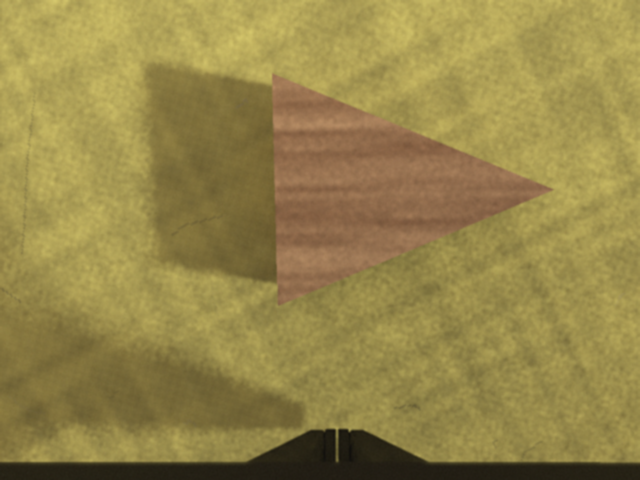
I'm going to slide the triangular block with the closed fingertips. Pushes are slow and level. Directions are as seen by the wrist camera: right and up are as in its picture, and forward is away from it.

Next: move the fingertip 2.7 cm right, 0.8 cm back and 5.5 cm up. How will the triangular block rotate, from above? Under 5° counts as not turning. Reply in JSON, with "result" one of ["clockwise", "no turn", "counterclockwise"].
{"result": "counterclockwise"}

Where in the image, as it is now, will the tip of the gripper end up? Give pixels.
[494, 146]

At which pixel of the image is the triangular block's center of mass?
[364, 189]

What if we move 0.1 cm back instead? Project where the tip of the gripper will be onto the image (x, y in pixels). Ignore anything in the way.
[337, 444]
